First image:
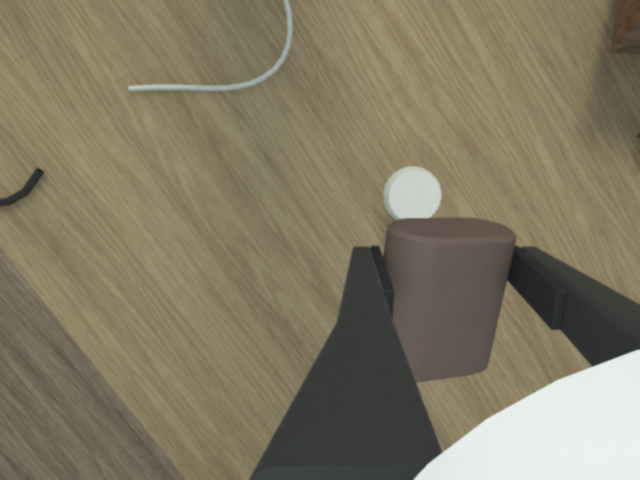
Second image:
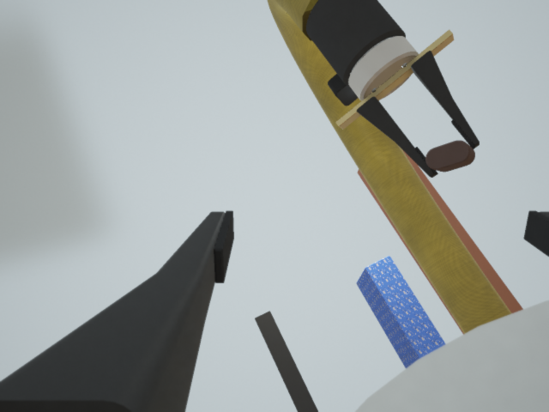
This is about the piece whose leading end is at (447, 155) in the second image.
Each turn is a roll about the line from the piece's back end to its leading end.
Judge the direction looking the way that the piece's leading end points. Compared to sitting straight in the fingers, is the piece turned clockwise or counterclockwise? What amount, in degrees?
counterclockwise, 20°

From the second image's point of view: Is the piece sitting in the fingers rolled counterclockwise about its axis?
no
